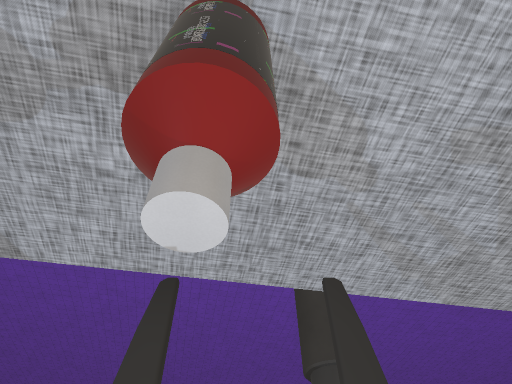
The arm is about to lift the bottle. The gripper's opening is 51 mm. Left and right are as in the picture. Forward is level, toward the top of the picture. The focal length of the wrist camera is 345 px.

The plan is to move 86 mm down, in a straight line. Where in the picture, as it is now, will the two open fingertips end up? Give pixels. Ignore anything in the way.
(204, 147) and (297, 147)

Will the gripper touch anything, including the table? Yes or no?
Yes
